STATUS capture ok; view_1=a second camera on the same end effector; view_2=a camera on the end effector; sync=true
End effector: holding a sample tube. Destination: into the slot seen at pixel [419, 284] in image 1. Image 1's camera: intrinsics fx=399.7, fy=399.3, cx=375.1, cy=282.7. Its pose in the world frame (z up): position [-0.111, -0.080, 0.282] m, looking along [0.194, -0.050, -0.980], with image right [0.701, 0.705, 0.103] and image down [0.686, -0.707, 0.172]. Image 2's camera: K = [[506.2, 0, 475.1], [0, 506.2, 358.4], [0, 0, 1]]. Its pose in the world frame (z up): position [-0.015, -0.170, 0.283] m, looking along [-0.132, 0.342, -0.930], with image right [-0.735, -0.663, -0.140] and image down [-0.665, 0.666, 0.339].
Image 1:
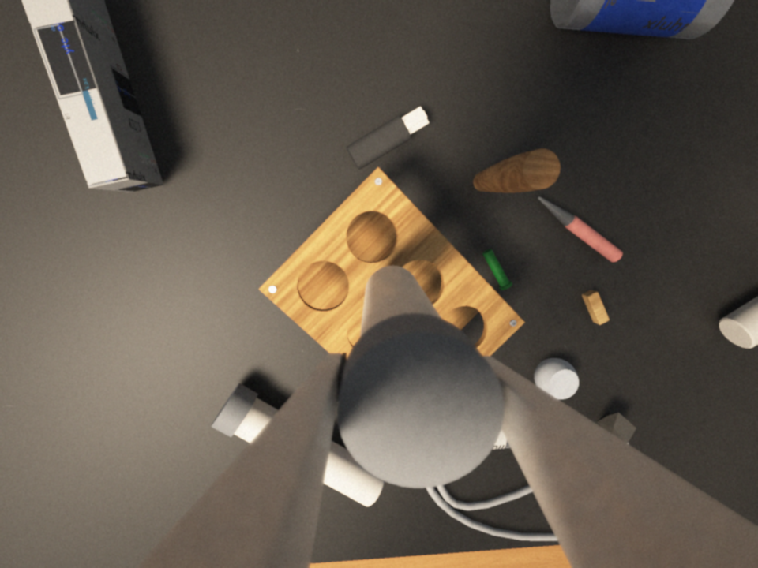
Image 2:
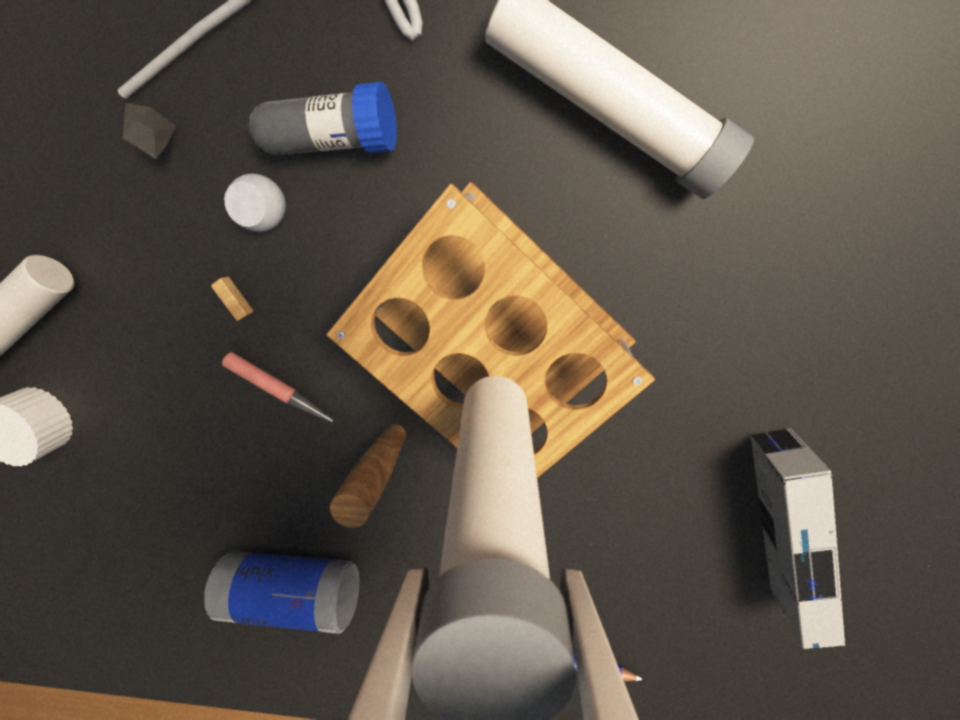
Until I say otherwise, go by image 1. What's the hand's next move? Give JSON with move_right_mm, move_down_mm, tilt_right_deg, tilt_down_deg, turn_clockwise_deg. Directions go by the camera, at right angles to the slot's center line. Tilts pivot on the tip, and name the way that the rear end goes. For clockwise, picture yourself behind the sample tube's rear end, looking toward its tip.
{"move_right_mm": 19.2, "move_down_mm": 1.0, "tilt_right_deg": 6, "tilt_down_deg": 0, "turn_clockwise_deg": 0}
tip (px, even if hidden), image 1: (392,291)
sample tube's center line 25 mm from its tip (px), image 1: (394,302)
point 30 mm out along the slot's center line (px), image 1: (432,295)
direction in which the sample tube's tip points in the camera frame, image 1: [0.00, -0.16, 0.99]
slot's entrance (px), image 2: (460,381)
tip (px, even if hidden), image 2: (495,404)
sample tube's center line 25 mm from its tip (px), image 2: (495,432)
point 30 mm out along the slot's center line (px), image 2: (448,408)
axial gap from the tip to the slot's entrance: 23.7 mm
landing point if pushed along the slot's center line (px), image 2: (500,383)
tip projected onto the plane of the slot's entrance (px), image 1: (386,283)
